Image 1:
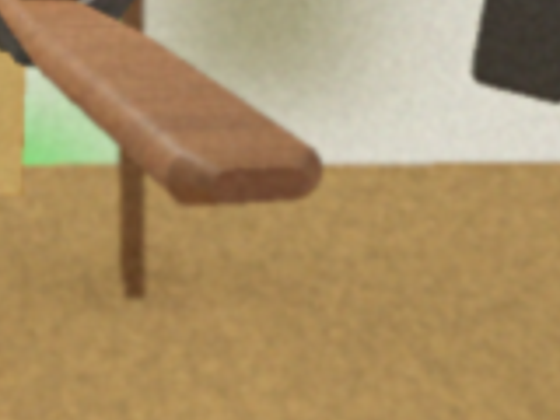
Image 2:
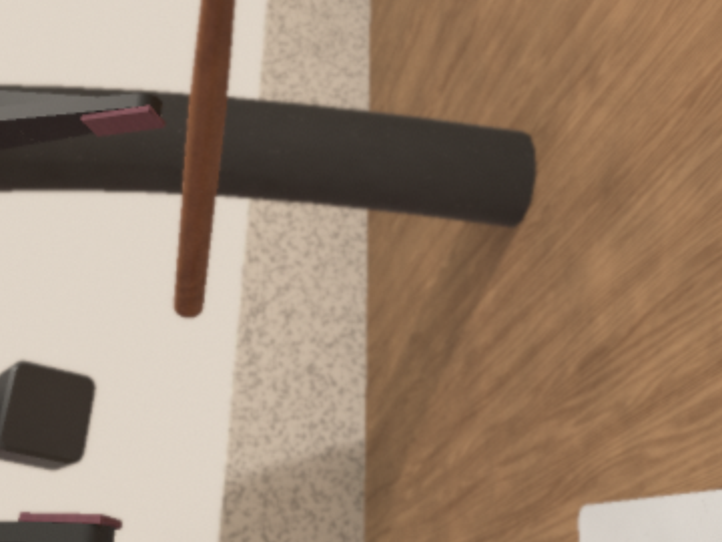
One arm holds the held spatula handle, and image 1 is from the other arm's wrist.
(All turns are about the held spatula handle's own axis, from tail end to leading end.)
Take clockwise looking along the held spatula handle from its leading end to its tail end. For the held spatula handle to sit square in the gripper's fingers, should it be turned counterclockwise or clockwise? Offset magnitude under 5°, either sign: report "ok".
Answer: ok
